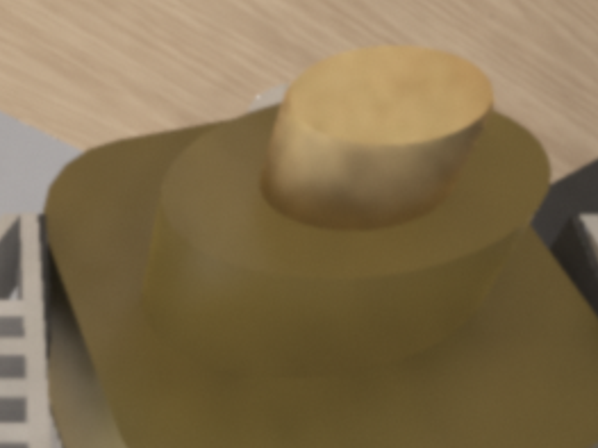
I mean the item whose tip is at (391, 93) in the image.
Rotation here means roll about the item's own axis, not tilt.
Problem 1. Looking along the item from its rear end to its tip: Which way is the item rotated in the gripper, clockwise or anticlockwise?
clockwise
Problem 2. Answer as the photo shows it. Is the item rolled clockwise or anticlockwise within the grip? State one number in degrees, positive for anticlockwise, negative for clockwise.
14
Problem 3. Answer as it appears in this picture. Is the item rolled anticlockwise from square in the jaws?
yes
